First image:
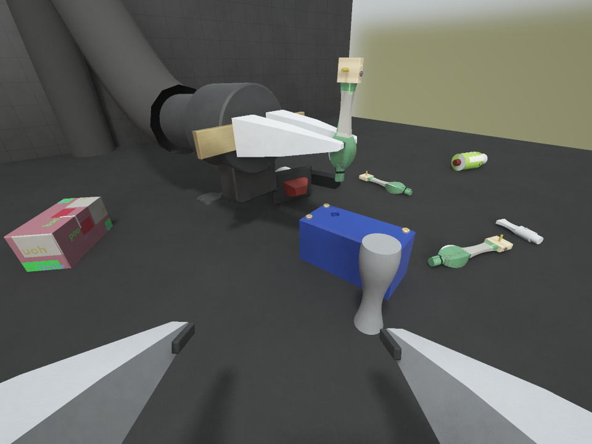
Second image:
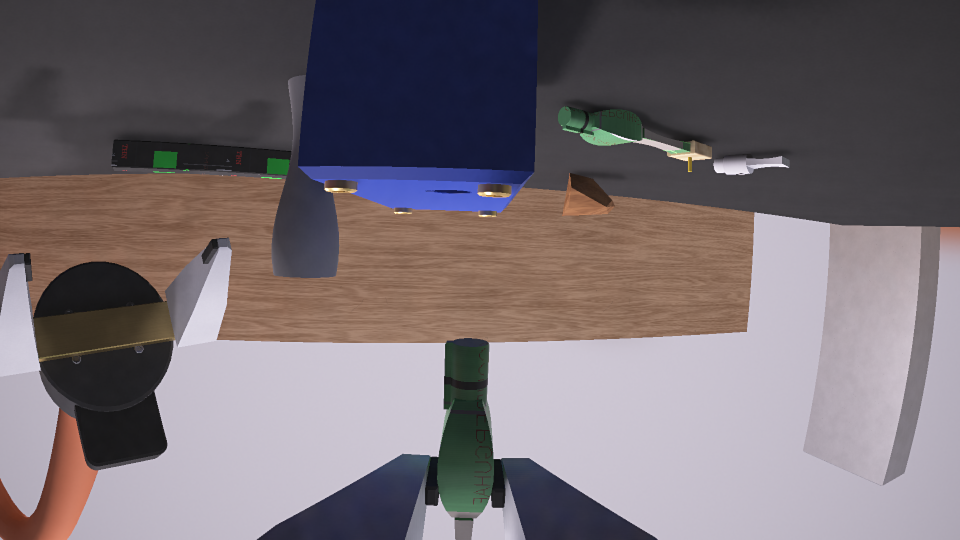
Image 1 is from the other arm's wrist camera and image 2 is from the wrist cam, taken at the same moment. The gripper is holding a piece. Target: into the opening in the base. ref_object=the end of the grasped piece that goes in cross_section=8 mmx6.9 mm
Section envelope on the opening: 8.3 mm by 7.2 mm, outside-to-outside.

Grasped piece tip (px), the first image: (339, 180)
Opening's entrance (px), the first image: (334, 214)
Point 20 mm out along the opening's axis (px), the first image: (336, 190)
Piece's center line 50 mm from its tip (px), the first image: (346, 108)
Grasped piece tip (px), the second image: (470, 342)
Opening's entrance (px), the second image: (452, 192)
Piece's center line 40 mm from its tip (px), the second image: (463, 526)
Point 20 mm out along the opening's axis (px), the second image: (448, 302)
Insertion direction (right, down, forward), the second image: [0.04, -1.00, -0.06]
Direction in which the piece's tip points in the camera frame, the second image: [0.04, -0.99, -0.10]
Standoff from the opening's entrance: 27.0 mm
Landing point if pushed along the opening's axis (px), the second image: (476, 192)
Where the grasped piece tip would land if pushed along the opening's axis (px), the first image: (337, 211)
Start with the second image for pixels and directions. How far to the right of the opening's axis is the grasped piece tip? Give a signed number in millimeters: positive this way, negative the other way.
4.3
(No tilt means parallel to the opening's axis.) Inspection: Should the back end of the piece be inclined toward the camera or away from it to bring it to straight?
The back end should be inclined 2° toward the camera.
